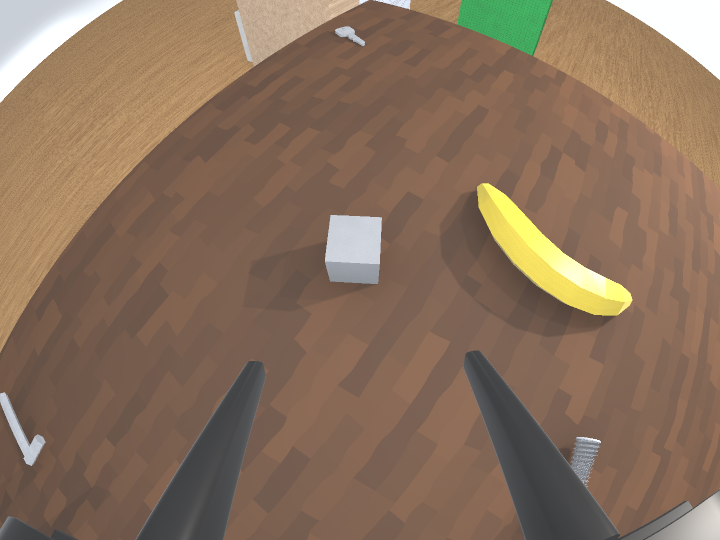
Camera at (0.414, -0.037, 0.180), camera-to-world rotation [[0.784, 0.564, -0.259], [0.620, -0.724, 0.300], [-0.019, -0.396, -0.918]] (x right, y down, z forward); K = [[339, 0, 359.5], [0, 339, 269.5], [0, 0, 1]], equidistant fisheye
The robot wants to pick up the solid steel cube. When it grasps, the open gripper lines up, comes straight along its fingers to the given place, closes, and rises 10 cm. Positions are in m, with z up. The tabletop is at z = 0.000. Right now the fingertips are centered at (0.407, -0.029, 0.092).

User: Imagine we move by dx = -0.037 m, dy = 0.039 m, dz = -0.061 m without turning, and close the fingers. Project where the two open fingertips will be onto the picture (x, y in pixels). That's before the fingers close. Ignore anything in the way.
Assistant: (300, 274) and (410, 269)

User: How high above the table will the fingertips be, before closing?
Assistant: 0.031 m

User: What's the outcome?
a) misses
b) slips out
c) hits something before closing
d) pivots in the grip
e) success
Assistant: a

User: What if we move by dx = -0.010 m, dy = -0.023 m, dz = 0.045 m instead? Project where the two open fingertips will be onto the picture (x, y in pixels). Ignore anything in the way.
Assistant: (69, 385) and (398, 406)

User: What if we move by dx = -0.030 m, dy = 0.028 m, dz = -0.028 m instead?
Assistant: (278, 271) and (417, 264)
